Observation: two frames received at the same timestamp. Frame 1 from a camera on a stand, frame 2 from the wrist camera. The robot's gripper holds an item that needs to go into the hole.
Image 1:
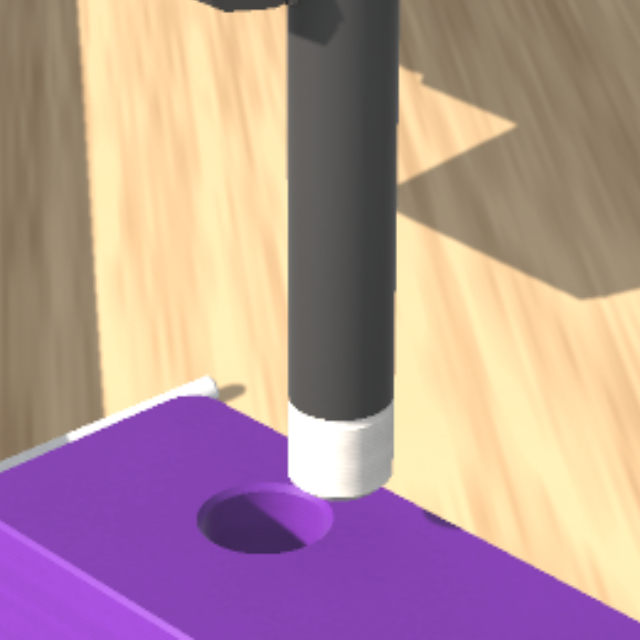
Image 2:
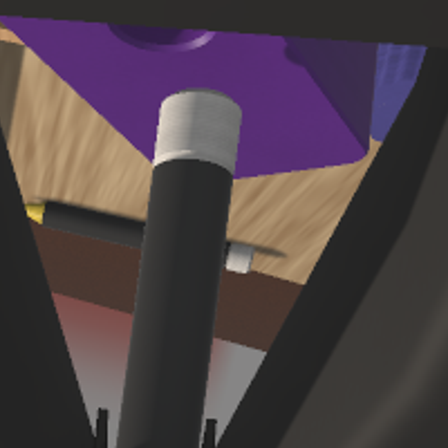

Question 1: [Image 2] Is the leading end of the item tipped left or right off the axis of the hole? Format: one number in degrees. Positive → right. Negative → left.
1.4
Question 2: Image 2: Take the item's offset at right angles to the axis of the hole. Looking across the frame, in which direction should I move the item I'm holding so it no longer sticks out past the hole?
To the left.
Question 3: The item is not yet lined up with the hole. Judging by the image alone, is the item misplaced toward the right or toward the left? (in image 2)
Toward the right
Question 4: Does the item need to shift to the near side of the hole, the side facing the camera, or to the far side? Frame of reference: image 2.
near
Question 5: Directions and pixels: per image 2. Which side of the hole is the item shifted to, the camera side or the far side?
The far side, 6 mm.
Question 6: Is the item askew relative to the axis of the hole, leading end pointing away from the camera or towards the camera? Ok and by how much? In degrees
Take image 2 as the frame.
1.3° towards
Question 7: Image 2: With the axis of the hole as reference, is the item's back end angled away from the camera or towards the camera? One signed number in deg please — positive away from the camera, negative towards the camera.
1.3
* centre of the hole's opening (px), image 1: (265, 517)
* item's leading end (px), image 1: (340, 478)
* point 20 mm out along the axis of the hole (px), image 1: (267, 337)
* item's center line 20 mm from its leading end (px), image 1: (341, 295)
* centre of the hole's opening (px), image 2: (161, 23)
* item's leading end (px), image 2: (202, 103)
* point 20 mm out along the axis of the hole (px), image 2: (144, 181)
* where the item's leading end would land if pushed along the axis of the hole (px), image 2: (207, 51)
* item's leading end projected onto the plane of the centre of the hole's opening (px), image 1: (339, 538)
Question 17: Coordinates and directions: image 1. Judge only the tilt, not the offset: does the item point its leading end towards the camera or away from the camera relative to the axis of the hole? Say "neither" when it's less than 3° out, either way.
neither
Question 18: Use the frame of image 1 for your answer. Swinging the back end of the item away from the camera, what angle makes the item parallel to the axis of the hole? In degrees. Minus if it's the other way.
1.6
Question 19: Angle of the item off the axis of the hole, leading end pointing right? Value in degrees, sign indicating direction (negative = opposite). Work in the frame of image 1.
1.0
